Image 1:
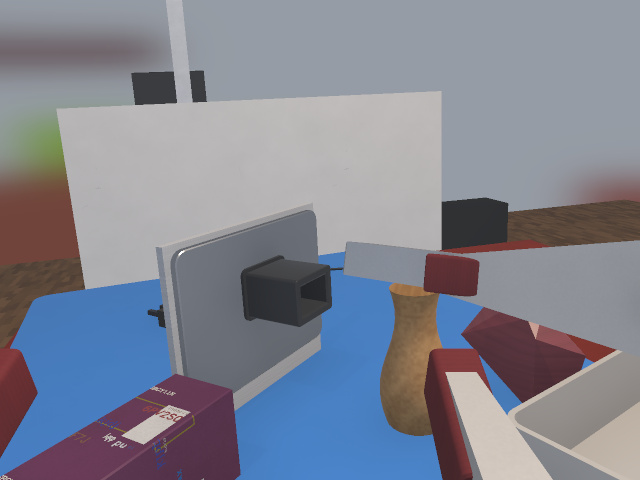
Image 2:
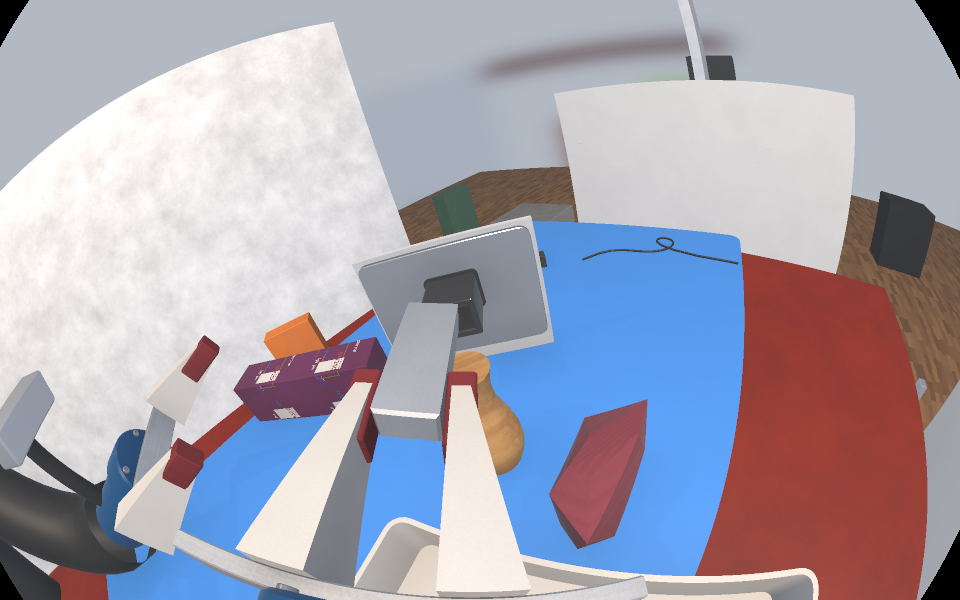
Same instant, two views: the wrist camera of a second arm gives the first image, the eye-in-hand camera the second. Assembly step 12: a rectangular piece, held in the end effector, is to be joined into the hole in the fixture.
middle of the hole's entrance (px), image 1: (315, 295)
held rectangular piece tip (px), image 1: (355, 258)
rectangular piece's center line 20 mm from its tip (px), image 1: (393, 263)
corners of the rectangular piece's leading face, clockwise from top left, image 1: (346, 243), (368, 245), (365, 271), (343, 271)
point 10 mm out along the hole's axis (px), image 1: (332, 297)
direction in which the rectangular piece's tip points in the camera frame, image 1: [-0.82, -0.10, 0.57]
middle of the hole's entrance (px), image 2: (451, 322)
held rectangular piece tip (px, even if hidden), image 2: (434, 315)
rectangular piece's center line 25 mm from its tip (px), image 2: (425, 349)
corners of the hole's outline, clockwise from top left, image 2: (427, 315), (467, 306), (474, 328), (436, 336)
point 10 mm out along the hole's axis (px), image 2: (450, 332)
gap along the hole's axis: 0.0245 m
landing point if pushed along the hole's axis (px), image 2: (439, 289)
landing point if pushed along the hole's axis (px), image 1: (313, 253)
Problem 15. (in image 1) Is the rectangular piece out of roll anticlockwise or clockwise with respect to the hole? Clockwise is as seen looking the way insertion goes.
clockwise
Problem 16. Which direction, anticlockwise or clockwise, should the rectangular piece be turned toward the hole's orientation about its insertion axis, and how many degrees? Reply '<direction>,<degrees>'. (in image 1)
anticlockwise,15
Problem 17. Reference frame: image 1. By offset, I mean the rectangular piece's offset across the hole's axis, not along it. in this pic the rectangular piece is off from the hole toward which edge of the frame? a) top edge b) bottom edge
a
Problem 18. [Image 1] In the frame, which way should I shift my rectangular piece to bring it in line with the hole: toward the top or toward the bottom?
bottom
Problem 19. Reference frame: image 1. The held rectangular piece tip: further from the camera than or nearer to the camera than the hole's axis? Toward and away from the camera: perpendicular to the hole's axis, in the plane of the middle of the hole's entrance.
nearer
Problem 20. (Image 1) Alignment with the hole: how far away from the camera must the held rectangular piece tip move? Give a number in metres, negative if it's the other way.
0.0075
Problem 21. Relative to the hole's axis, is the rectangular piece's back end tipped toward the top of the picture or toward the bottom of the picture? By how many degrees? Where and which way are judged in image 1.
1° down
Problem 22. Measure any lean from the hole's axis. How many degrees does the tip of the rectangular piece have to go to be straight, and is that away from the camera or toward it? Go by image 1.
2°, toward the camera
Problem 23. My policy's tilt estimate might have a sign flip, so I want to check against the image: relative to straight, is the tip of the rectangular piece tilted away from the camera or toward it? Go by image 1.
The tip is tilted away from the camera.
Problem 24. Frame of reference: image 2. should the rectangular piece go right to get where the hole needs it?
yes
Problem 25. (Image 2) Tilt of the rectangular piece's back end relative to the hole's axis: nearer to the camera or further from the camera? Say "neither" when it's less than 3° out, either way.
neither
